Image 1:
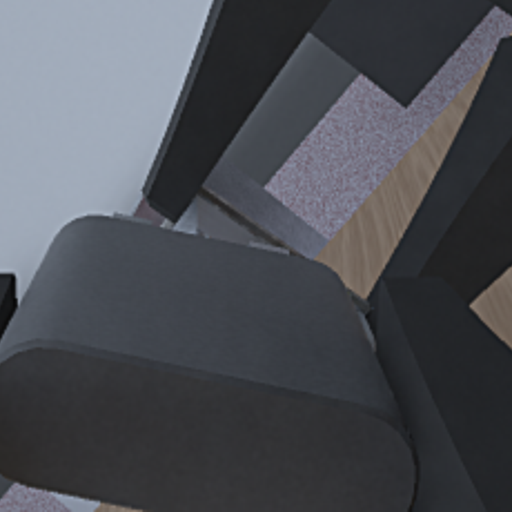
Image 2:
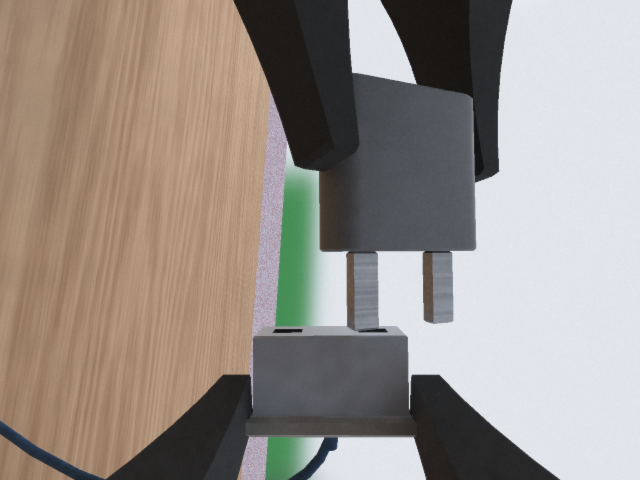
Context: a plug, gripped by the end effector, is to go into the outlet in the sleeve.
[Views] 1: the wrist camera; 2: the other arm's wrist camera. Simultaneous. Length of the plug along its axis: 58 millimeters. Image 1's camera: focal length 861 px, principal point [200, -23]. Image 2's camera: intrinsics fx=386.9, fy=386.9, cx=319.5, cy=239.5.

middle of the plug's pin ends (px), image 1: [198, 242]
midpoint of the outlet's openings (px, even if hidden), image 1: [266, 329]
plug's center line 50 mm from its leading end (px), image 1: [196, 406]
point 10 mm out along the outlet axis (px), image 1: [271, 357]
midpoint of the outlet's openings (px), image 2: [330, 330]
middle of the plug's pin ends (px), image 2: [402, 325]
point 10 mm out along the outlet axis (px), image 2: [329, 292]
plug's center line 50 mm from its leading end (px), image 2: [399, 124]
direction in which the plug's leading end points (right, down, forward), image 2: [0.01, 1.00, -0.04]
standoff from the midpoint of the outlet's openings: 2.3 mm
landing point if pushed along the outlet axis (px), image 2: [402, 334]
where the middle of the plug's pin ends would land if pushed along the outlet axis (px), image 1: [198, 237]
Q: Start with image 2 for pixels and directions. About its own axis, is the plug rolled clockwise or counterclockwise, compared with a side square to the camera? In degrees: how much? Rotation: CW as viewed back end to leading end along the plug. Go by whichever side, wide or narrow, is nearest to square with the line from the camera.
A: counterclockwise, 34 deg
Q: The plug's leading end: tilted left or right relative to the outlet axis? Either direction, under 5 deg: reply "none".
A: none
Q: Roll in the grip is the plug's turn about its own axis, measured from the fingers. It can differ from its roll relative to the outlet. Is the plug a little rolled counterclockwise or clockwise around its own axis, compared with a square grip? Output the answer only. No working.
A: clockwise
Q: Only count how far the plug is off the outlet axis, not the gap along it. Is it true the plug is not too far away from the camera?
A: Yes
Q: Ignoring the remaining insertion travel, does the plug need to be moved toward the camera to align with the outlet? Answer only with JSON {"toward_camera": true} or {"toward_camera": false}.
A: {"toward_camera": false}
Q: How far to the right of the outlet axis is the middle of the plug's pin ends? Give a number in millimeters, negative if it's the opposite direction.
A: 18.2
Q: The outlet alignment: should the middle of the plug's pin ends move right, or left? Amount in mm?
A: left, 18.2 mm
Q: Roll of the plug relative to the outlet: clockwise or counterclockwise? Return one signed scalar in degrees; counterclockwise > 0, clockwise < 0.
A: 24
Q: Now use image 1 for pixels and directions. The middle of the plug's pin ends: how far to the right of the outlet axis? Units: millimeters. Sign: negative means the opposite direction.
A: -9.6
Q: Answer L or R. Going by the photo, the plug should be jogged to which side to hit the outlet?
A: R
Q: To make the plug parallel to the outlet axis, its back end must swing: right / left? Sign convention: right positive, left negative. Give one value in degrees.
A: 0
